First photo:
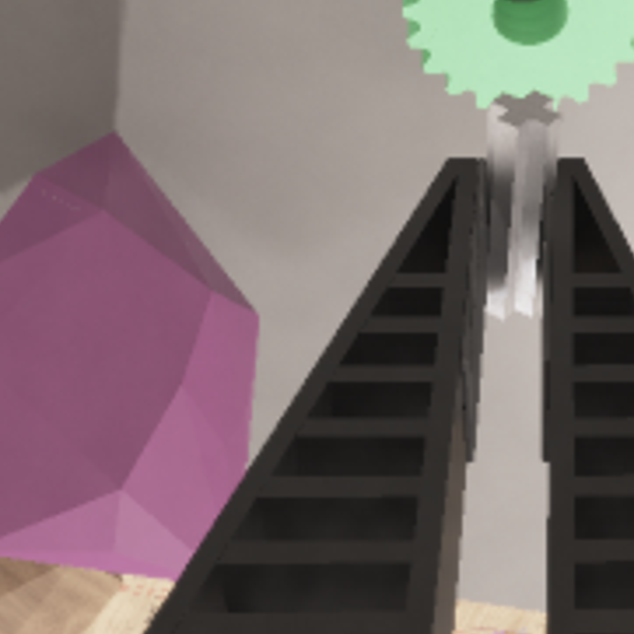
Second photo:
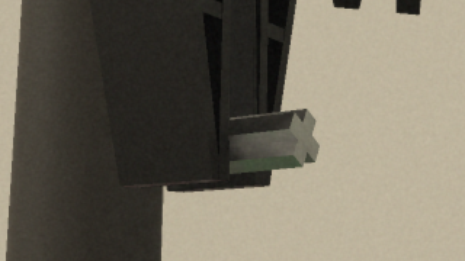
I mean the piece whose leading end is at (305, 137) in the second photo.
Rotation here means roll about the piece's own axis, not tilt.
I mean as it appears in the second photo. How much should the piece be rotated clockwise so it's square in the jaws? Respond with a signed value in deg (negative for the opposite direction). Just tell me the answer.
-30.6

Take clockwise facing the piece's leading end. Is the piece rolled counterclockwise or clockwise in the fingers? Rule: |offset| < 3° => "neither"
Clockwise

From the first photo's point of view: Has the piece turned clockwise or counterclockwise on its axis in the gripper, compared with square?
Clockwise

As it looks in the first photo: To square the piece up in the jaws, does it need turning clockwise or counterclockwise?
Counterclockwise
